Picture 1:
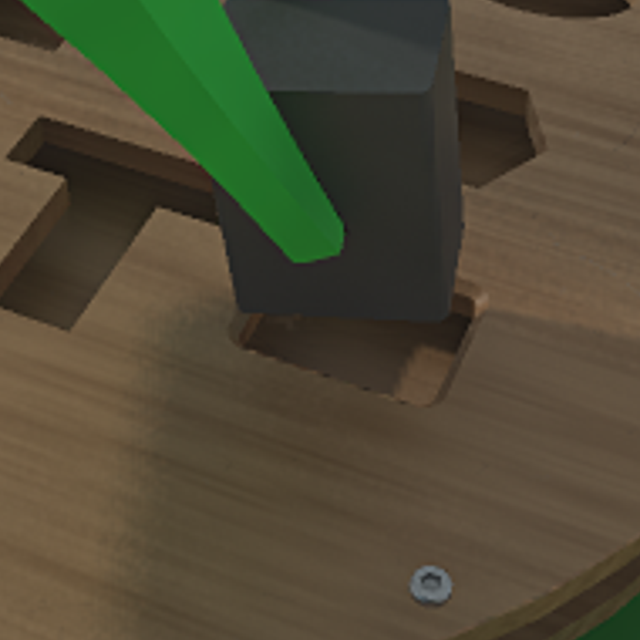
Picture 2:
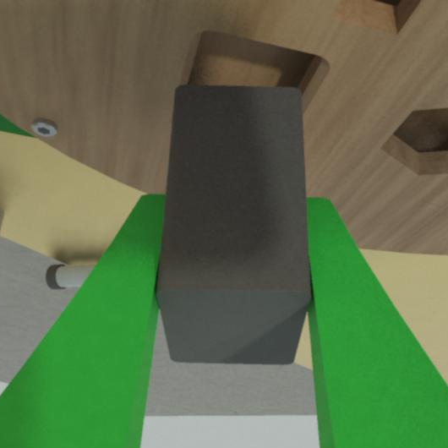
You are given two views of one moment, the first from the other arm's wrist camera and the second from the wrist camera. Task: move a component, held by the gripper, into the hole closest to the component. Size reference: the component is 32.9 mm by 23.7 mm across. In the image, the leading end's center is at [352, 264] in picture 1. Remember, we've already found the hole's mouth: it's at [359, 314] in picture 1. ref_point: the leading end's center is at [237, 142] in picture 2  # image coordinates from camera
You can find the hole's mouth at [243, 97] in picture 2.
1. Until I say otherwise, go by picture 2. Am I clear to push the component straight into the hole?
No. Swing the component's tail end 3.8° left and 7.8° away from the camera, pivoting on its leading end. Twist it 12.8° clockwise, as seen from its tail end. Shift the component 1.3 mm away from the camera. Then push it straight in.
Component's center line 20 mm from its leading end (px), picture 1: [339, 164]
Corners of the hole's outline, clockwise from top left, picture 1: [294, 235], [482, 293], [430, 402], [233, 336]
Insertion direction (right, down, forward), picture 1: [0.00, 0.67, 0.74]
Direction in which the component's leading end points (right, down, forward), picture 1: [0.12, 0.73, 0.67]
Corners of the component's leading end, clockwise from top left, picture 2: [174, 84], [302, 87], [288, 188], [184, 186]
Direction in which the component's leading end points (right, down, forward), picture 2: [0.02, -0.85, 0.52]
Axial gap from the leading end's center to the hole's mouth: 12.1 mm
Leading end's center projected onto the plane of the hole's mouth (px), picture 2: [242, 93]
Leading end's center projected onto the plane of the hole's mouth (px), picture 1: [350, 315]
